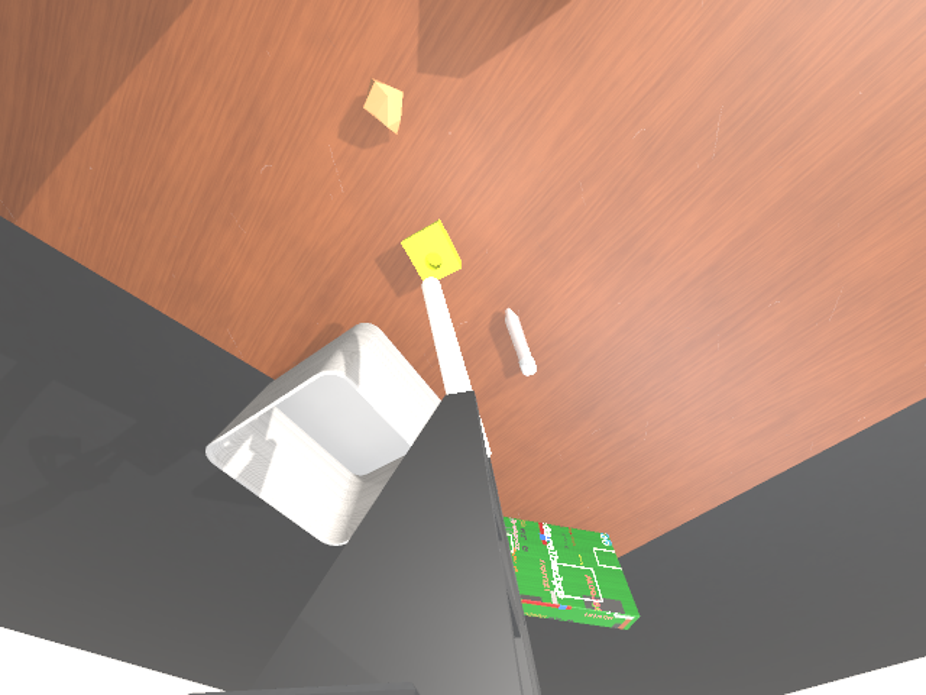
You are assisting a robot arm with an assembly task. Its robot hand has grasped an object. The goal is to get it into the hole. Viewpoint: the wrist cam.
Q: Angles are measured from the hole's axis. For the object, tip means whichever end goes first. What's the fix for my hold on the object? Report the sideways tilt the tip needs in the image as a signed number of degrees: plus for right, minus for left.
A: 14°
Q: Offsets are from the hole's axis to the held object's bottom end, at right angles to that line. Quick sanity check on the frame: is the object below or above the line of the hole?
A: Below
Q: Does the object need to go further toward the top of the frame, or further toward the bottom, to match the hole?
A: Further toward the top
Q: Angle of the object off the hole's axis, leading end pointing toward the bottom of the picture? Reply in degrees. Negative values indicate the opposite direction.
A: -16
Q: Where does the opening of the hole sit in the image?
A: (433,261)
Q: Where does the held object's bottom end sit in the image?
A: (430,285)
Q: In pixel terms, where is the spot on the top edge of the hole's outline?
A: (433,252)
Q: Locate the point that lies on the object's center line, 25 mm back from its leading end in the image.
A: (437,311)
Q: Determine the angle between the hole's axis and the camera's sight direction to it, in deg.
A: 14
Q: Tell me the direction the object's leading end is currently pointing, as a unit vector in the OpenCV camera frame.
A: [-0.22, -0.68, 0.70]
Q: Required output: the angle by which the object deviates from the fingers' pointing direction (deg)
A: 22
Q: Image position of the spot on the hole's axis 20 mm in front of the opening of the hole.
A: (430,268)
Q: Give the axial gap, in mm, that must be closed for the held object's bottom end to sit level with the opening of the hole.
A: Hard to tell when looking along the axis: about 32 to 57 mm. A side view would settle it.
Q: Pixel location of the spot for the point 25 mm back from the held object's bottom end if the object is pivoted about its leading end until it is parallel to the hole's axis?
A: (425,299)
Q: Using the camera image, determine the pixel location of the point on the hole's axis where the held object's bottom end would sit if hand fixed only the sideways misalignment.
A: (425,278)
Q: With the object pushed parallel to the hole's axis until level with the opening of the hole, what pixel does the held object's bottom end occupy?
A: (437,267)
